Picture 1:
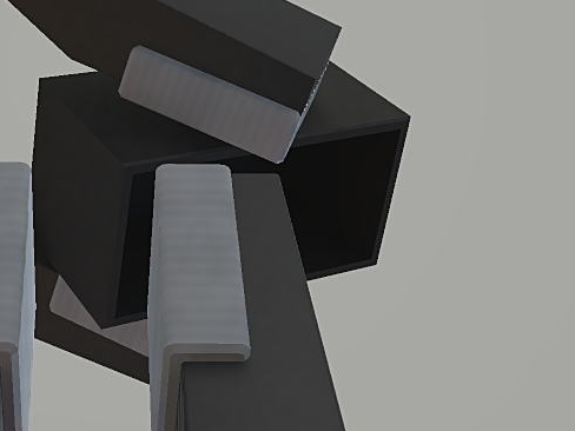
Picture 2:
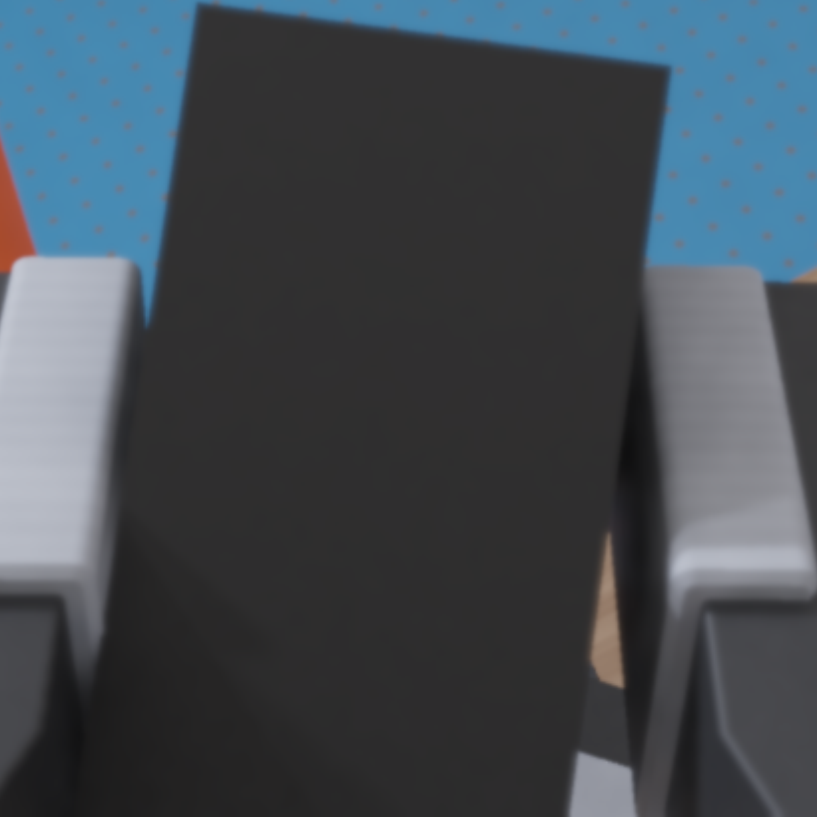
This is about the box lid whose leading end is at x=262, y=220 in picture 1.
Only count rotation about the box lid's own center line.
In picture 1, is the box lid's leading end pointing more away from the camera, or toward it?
Toward
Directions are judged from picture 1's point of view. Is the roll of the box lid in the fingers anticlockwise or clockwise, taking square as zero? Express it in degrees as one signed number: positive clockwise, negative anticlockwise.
-7.5
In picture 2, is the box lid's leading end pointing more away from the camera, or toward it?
Away
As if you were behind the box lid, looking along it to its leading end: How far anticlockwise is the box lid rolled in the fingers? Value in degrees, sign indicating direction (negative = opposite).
-7.5
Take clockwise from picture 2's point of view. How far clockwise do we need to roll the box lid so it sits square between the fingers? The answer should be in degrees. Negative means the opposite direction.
-7.5
